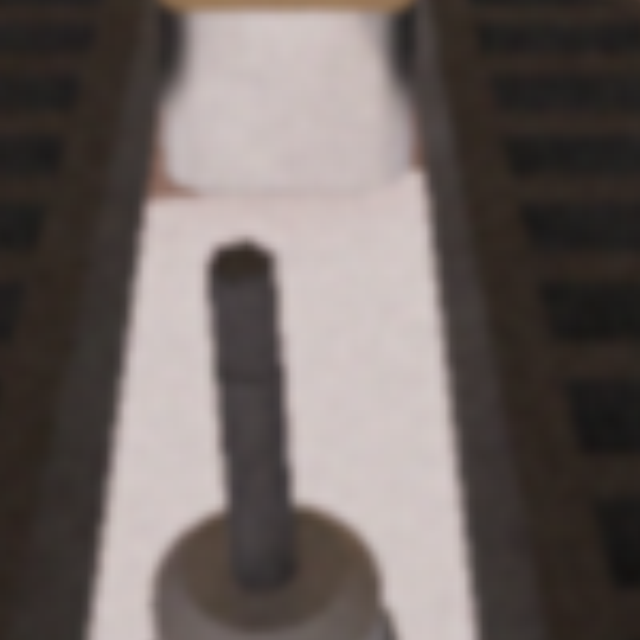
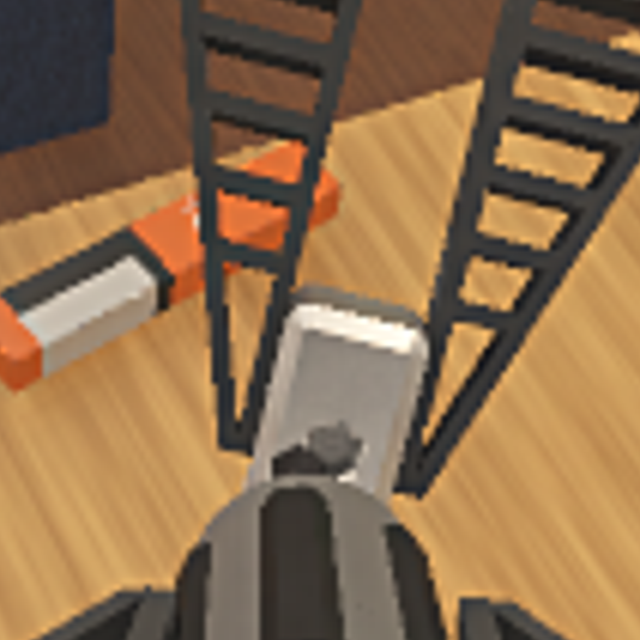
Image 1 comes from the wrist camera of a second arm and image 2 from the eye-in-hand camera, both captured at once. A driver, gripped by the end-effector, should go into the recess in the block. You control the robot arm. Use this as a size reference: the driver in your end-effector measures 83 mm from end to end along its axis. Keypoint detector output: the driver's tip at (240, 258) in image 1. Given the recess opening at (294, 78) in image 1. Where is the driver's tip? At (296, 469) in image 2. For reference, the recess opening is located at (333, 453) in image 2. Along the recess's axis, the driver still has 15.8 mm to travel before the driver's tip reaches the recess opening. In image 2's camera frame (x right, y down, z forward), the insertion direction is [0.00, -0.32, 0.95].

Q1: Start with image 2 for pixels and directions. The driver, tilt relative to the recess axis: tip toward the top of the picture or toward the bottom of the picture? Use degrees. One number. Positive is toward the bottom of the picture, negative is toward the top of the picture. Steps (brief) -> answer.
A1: Tip at (296, 469)
30 mm back along its center line: (303, 562)
If it were straight, that would be at (288, 558)
The difference has a component of 4.0 px toward the bottom of the picture
At about 10.72 px/mm, that's 4.0 / 10.72 = 0.4 mm
Its rear end leans asin(0.4 / 30) = 1° that way, so its tip points toward the top of the picture
=> -1
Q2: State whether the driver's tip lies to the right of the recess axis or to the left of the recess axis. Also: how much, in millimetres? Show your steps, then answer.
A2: Tip at (296, 469), recess at (333, 453)
Gap along the axis ≈ 15.8 mm
Pushed straight in, it lands at (300, 432)
Its miss has a component of 32.4 px to the left
Scale that way ≈ 8.86 px/mm
Offset = 32.4 / 8.86 = 3.7 mm
=> 3.7 mm left
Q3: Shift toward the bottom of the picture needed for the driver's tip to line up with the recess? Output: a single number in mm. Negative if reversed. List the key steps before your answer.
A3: Tip at (296, 469), recess at (333, 453)
Gap along the axis ≈ 15.8 mm
Pushed straight in, it lands at (300, 432)
Its miss has a component of 20.8 px toward the top of the picture
Scale that way ≈ 8.68 px/mm
Offset = 20.8 / 8.68 = 2.4 mm
=> +2.4
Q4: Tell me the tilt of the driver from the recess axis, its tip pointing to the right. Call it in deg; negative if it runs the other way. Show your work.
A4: Tip at (296, 469)
30 mm back along its center line: (303, 562)
If it were straight, that would be at (288, 558)
The difference has a component of 14.8 px to the right
At about 11.16 px/mm, that's 14.8 / 11.16 = 1.3 mm
Its rear end leans asin(1.3 / 30) = 2° that way, so its tip points to the left
=> -2
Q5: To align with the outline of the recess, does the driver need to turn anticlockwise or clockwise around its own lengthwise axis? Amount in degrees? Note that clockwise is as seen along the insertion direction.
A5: Unclear from this view: probably between 19 degrees clockwise and 9 degrees anticlockwise. I'd look again from closer, or from another side.
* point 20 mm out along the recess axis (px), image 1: (294, 288)
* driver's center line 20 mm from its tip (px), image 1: (255, 448)
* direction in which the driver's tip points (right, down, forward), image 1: [-0.05, -0.86, -0.50]
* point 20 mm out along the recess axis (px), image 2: (331, 503)
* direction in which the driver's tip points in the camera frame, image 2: [-0.04, -0.33, 0.94]
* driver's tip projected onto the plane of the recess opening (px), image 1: (237, 90)
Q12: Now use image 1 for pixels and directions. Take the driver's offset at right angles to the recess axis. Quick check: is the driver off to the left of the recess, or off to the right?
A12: It's off to the left.
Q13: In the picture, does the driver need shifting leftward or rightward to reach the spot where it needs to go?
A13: It needs shifting rightward.
